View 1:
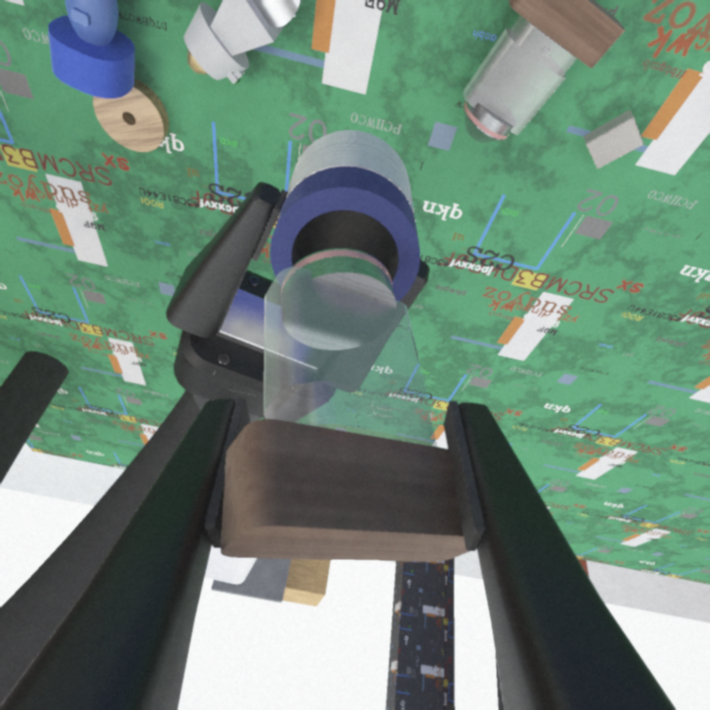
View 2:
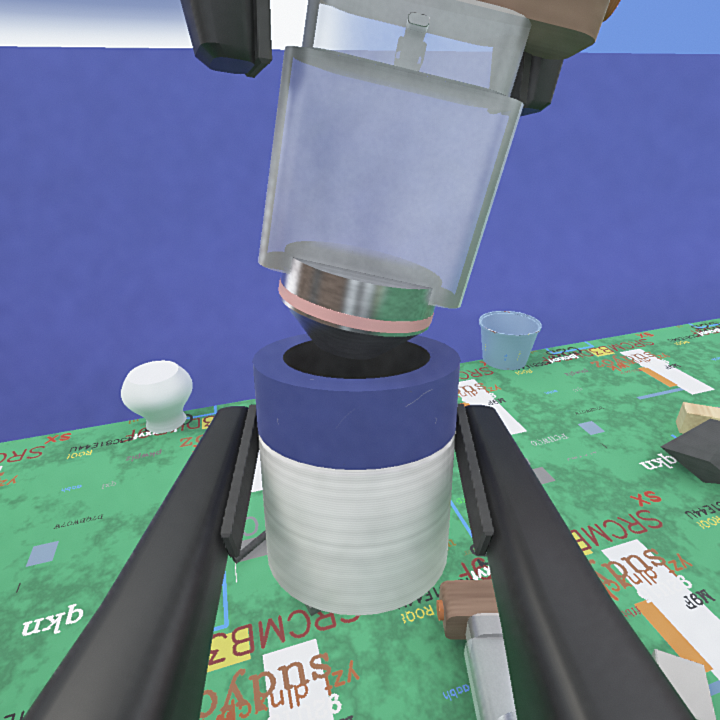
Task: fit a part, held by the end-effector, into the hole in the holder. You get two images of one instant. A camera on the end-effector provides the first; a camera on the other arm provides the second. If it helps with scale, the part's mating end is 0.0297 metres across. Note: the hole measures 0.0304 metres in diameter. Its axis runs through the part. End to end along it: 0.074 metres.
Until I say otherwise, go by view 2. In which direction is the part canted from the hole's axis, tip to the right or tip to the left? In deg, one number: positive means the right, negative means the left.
-12
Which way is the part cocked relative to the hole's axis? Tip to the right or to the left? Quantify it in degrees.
12° left
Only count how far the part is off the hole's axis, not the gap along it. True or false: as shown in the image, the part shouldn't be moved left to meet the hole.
True
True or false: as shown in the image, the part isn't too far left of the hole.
False
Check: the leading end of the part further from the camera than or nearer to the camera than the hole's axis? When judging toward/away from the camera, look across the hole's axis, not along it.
Nearer
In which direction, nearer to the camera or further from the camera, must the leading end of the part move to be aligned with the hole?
Further
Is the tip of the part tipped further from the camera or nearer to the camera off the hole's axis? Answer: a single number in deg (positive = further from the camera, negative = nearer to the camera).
6
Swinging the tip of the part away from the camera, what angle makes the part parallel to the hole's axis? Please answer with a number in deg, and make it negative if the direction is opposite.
-6
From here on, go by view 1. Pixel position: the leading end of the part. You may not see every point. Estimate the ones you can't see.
(334,270)
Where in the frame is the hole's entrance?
(345,261)
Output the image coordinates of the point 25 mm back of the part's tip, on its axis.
(342,340)
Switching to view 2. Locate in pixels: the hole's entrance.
(356,354)
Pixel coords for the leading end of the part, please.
(347,343)
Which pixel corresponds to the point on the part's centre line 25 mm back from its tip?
(374,217)
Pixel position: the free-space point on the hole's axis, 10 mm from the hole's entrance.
(356,306)
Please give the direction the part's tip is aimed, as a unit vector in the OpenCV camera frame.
[-0.21, 0.89, 0.40]
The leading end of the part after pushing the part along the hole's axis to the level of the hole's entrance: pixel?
(347,357)
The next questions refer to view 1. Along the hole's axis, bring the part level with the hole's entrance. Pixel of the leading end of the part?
(334,265)
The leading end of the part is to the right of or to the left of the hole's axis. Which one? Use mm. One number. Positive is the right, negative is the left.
-3
